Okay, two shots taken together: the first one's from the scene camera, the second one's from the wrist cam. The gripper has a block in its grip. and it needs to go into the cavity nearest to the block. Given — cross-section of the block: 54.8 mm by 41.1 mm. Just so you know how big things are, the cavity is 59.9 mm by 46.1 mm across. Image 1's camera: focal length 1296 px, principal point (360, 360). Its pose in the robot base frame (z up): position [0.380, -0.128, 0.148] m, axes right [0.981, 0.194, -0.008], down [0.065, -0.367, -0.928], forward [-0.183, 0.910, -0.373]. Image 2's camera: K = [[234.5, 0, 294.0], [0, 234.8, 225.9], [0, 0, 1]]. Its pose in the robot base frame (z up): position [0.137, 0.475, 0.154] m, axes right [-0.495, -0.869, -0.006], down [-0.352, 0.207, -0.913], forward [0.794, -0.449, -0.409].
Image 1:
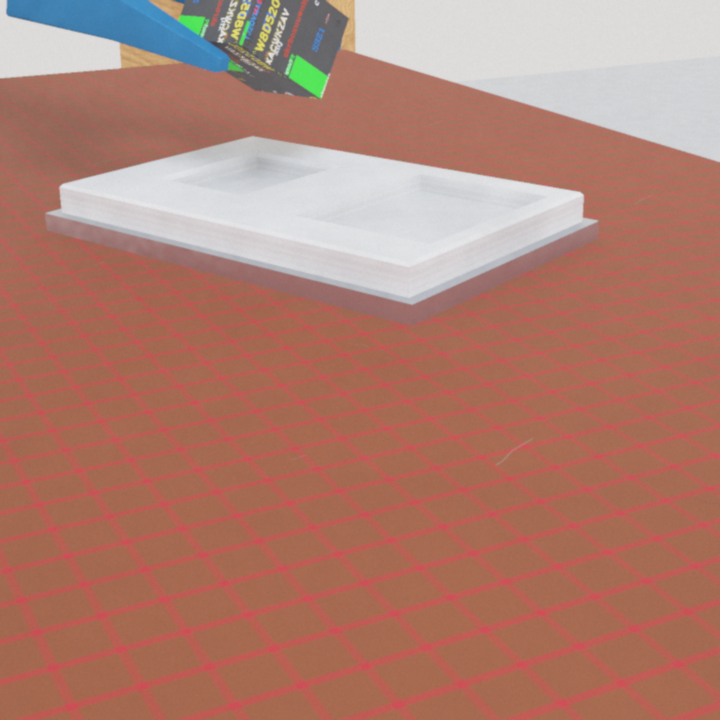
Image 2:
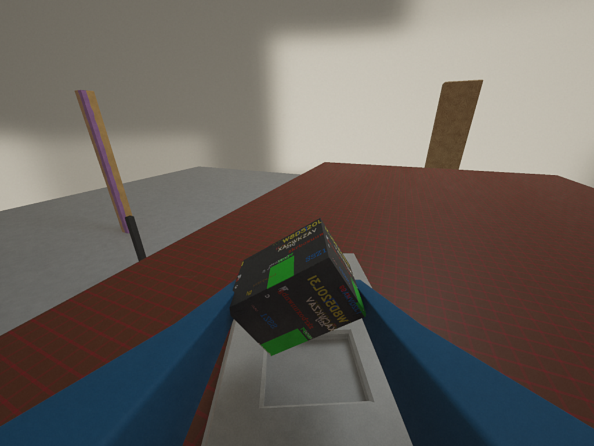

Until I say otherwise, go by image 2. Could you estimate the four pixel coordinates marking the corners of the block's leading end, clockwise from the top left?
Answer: (277, 300), (349, 265), (367, 316), (271, 356)

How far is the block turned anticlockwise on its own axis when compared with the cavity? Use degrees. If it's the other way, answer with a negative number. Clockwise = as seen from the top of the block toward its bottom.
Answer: -3

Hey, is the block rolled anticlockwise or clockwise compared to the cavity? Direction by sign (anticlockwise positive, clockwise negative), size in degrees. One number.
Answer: -3

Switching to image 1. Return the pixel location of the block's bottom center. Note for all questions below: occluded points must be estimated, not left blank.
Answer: (247, 69)

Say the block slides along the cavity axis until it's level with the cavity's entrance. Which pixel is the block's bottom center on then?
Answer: (251, 172)

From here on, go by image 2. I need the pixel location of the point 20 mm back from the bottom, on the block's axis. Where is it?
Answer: (295, 282)

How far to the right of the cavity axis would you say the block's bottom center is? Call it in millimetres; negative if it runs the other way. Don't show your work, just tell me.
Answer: -0.1

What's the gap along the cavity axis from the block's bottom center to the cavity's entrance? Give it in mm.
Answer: 45.3 mm

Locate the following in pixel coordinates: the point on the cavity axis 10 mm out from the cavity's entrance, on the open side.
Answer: (312, 351)

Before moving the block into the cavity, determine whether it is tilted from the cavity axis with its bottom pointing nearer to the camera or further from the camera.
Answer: further

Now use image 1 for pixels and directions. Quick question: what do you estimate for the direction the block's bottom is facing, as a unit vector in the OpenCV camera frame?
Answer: [-0.32, 0.94, -0.06]

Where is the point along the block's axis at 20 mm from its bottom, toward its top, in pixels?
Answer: (262, 25)

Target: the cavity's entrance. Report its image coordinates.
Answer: (249, 172)

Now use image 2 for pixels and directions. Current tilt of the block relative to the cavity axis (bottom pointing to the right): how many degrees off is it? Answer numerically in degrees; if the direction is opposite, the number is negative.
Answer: 31

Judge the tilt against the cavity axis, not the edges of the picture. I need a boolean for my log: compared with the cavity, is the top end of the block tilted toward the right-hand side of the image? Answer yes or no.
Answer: no

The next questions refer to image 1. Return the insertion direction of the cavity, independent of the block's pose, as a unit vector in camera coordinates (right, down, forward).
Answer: [0.01, 0.93, 0.37]

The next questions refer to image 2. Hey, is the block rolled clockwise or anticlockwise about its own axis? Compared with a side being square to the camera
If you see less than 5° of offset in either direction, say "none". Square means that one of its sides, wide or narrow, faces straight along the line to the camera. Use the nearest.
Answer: clockwise

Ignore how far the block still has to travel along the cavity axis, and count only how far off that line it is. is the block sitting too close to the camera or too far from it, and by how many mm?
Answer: too far from the camera, 1.6 mm

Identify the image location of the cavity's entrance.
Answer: (312, 362)

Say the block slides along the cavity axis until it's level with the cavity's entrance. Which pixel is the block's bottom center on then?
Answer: (312, 360)

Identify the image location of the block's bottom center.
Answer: (314, 306)

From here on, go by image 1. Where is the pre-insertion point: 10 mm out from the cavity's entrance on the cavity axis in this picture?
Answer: (248, 149)

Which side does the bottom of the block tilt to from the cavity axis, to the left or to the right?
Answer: left

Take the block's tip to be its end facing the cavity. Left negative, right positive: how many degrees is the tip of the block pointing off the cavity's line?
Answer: -21°
